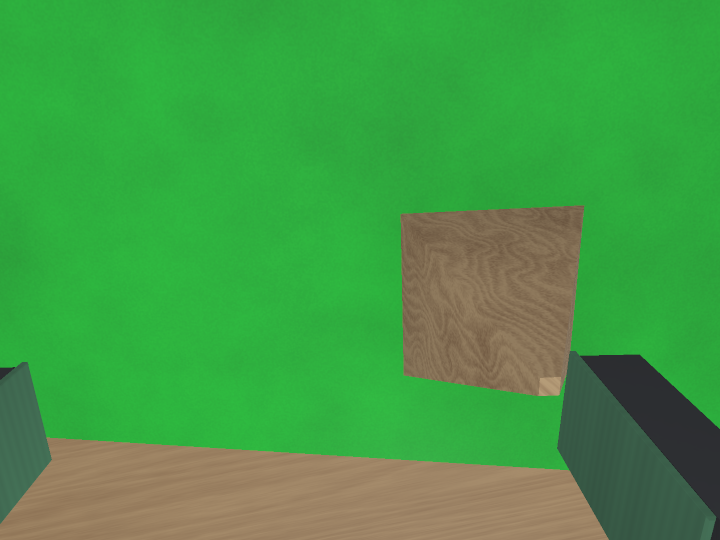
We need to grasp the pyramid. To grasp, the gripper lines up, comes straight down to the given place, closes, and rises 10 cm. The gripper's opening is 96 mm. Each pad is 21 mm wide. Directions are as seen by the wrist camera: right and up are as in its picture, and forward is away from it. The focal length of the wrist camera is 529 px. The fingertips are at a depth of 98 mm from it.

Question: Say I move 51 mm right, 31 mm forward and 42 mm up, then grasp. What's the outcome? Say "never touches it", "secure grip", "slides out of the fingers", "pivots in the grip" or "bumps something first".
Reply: never touches it

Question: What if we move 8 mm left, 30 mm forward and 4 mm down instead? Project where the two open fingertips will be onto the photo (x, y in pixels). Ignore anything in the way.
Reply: (81, 395) and (481, 386)

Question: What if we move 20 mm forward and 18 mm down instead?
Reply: (95, 470) and (528, 461)
